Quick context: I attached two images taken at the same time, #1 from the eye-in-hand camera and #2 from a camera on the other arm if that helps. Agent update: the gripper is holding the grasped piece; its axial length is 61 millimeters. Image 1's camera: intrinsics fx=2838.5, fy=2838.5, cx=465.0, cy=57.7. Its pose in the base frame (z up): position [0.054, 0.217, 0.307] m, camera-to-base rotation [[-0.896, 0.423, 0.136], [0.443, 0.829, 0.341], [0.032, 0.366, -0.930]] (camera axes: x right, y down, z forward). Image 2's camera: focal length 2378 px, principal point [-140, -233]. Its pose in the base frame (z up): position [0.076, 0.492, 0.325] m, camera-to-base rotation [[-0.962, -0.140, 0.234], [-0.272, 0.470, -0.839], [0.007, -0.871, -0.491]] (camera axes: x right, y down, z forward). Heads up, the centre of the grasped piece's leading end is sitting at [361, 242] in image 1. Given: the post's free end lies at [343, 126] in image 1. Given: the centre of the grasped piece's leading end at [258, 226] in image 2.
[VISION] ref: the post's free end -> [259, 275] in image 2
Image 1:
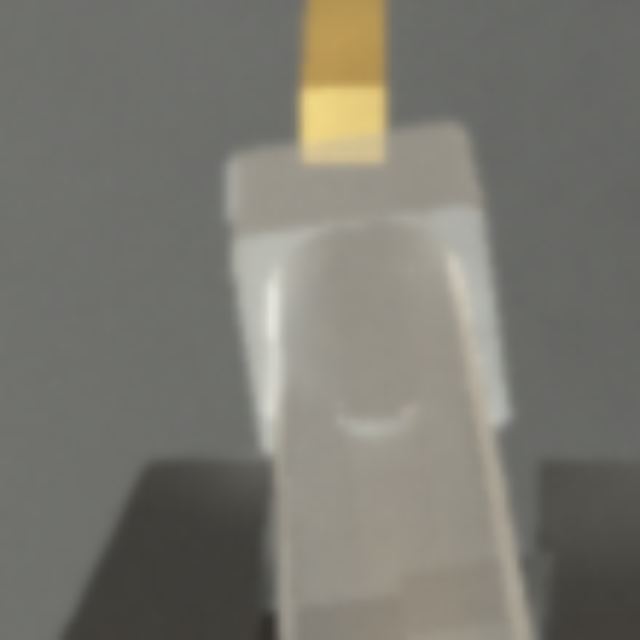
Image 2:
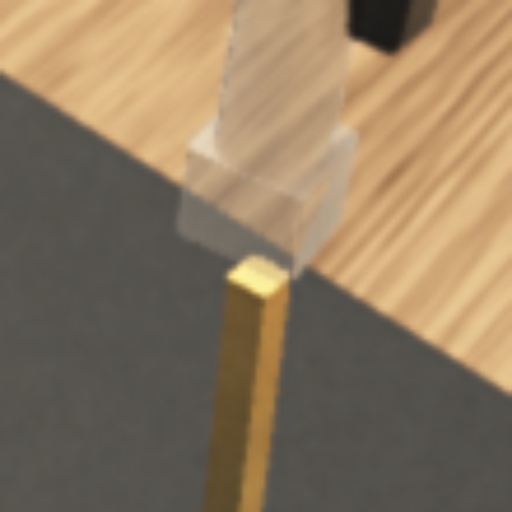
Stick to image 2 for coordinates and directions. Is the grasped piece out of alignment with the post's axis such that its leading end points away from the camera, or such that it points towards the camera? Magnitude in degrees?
away, 1 degree
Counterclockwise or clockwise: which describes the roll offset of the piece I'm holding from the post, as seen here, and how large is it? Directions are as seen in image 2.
Counterclockwise, 7°.
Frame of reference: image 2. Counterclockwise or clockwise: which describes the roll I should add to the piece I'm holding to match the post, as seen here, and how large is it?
Clockwise, 7°.
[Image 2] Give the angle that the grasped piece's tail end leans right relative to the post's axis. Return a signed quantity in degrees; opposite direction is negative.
3
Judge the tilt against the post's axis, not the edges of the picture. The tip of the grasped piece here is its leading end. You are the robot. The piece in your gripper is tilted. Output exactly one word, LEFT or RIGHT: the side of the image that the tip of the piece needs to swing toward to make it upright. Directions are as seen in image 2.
RIGHT
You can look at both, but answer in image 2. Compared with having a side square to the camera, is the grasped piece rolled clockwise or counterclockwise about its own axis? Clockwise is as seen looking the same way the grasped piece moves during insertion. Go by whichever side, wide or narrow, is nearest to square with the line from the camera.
clockwise
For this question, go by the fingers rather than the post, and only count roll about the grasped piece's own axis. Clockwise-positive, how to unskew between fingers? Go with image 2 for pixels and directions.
+7°
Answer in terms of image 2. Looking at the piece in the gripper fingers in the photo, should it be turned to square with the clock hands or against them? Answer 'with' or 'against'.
with
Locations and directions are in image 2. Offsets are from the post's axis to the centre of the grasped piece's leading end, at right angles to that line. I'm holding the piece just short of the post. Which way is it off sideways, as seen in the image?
Left.
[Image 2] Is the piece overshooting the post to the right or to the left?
left
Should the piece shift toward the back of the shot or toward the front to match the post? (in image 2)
Toward the back
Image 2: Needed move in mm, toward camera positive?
-3.5 mm
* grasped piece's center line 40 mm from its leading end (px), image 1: [401, 597]
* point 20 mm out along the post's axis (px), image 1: [340, 262]
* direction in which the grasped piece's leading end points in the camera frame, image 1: [-0.08, -0.36, 0.93]
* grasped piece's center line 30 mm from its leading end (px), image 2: [296, 10]
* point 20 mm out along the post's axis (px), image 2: [275, 136]
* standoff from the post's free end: 10.1 mm
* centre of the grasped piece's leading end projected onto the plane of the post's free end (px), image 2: [250, 295]
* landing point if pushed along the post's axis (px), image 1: [361, 175]
